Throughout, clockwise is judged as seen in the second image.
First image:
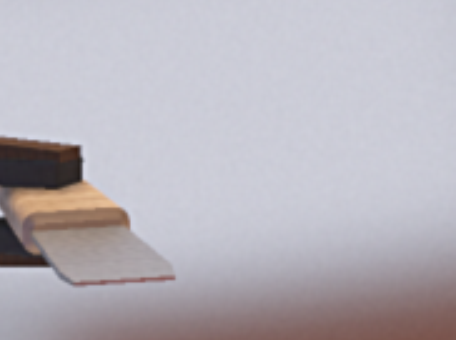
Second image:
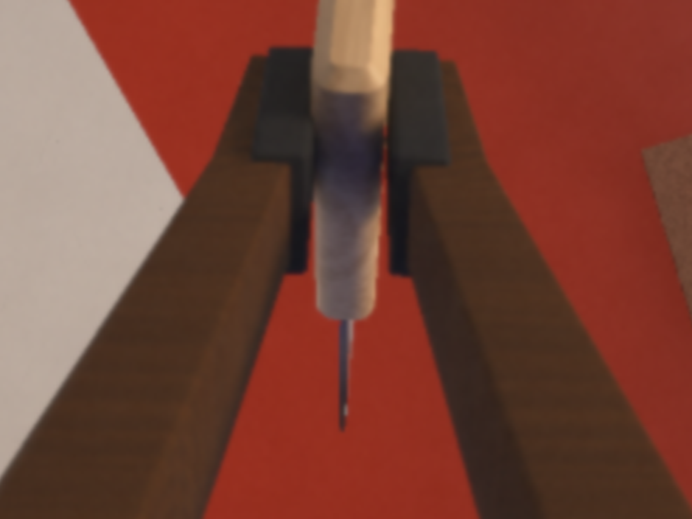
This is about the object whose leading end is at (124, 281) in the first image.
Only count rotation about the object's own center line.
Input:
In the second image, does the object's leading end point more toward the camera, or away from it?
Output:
away
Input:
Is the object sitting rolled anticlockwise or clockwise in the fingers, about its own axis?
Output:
clockwise
